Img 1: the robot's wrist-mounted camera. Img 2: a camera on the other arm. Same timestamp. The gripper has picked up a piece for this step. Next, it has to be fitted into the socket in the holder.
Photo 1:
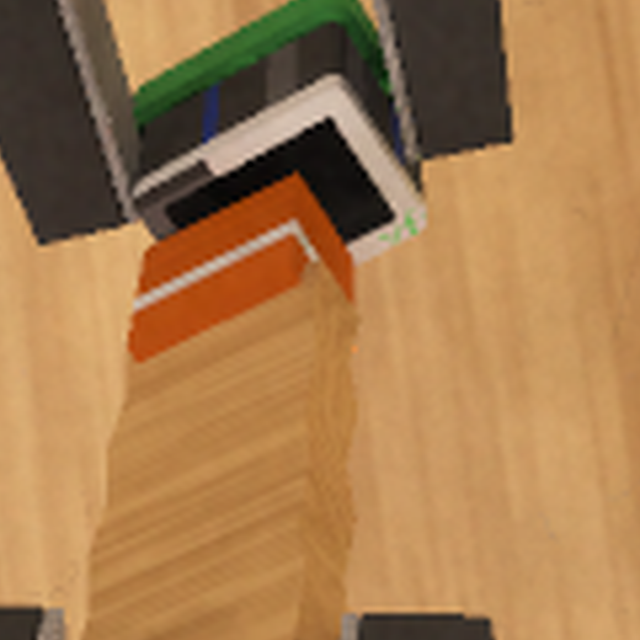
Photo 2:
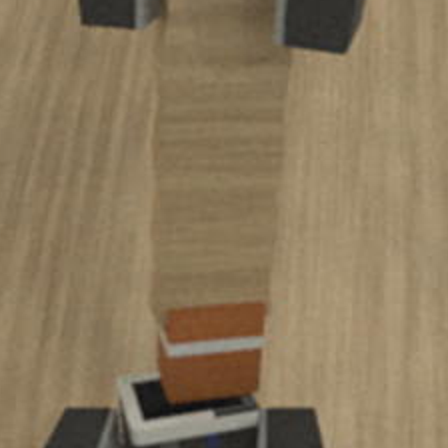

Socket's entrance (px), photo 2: (186, 393)
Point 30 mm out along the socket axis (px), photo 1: (278, 374)
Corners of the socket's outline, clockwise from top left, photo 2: (130, 382), (225, 367), (244, 405), (143, 422)
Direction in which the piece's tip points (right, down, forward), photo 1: [-0.04, -0.62, 0.78]
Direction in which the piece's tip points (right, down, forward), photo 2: [-0.08, 0.83, 0.56]
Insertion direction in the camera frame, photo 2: [-0.03, 0.82, 0.57]
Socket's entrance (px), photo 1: (280, 213)
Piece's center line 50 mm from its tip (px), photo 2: (218, 124)
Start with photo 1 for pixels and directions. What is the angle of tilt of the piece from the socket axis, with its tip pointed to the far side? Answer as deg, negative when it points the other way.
-2
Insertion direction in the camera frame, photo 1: [-0.08, -0.60, 0.80]
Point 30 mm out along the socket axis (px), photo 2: (182, 247)
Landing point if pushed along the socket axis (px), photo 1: (250, 248)
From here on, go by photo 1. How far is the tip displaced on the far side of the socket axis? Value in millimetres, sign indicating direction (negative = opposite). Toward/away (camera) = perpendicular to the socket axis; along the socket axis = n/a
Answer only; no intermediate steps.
4.0
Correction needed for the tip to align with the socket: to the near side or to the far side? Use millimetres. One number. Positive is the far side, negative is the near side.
-4.0
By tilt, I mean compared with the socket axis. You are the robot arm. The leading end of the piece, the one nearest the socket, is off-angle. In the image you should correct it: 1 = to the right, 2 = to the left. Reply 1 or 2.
2
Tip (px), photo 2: (206, 382)
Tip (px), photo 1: (250, 251)
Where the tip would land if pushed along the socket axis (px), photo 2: (206, 384)
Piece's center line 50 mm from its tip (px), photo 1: (217, 568)
